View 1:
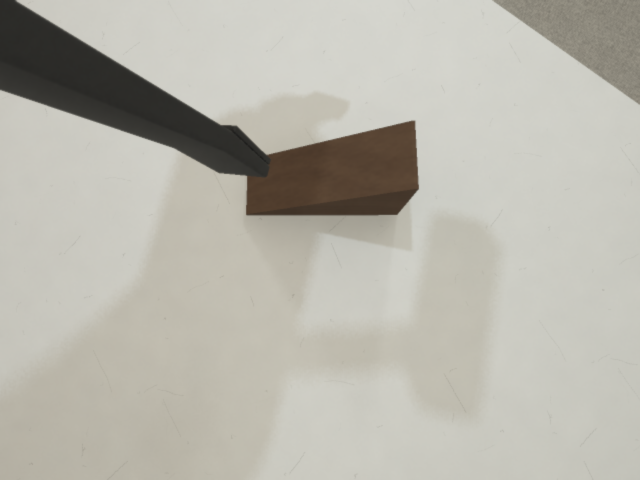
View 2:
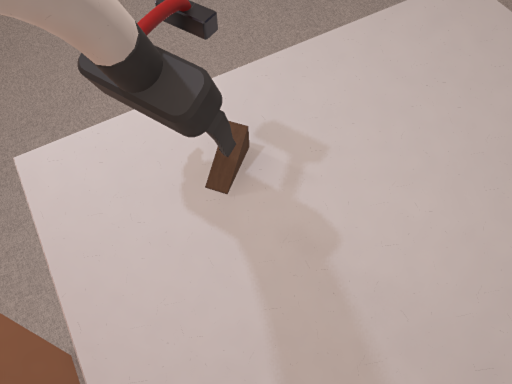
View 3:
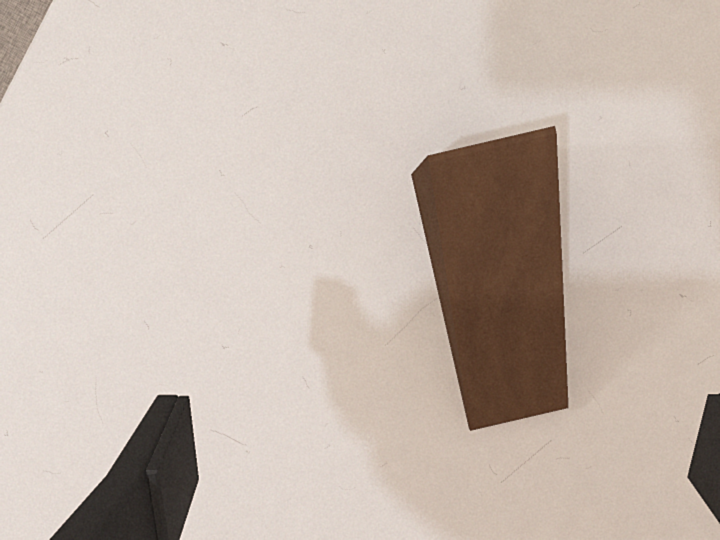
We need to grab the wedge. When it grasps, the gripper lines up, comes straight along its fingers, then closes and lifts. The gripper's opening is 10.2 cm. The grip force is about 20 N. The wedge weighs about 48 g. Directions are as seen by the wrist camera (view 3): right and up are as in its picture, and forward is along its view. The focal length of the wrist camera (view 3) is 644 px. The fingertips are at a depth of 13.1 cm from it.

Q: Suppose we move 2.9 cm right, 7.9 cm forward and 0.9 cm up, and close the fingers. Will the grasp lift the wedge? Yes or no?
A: Yes

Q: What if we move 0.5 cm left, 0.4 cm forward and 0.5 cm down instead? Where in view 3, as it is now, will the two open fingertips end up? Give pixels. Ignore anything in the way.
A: [174, 457] and [660, 455]

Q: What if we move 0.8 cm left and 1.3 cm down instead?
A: [155, 503] and [657, 501]

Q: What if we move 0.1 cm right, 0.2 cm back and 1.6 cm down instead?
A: [197, 522] and [707, 520]
